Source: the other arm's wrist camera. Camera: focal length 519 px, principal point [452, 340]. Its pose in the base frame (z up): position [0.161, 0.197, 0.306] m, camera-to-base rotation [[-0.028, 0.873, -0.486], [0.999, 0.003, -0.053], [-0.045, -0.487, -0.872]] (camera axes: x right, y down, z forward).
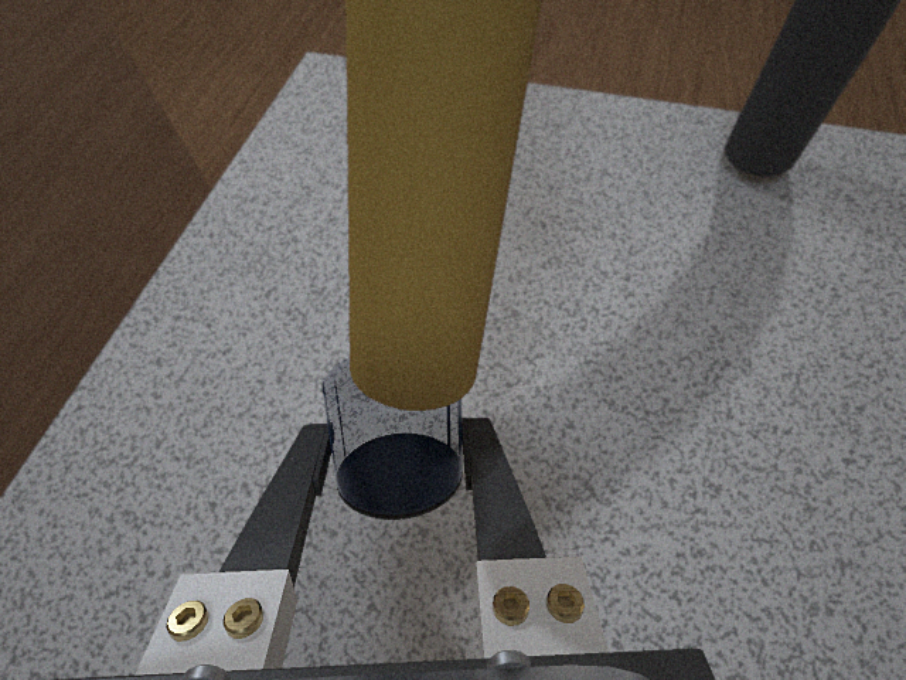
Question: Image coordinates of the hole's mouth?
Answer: [392, 376]

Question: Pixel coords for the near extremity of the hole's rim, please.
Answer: [393, 407]

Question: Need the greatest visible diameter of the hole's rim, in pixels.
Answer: 114

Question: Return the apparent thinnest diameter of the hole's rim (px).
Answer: 56

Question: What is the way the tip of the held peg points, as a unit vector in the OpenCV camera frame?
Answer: [-0.11, 0.81, 0.58]

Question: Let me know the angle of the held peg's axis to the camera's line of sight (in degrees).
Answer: 50

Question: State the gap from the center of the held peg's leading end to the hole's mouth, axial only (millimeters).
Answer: 13.3

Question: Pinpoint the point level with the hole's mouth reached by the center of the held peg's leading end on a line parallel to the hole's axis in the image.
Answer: [417, 445]

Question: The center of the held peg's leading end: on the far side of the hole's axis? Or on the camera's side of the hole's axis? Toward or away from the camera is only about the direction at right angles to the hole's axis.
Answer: camera's side

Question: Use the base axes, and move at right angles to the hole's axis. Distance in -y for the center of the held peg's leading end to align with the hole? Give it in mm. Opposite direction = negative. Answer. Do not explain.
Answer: +7.8

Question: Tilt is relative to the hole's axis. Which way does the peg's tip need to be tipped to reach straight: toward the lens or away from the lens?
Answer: Toward the lens, by 11°.

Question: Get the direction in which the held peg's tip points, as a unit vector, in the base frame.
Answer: [0.42, -0.14, -0.90]

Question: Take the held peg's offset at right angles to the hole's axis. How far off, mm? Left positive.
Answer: -3.7 mm

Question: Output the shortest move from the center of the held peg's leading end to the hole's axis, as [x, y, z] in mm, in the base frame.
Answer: [-19.0, -7.8, -13.5]

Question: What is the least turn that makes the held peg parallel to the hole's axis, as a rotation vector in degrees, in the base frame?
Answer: [6, -10, 5]
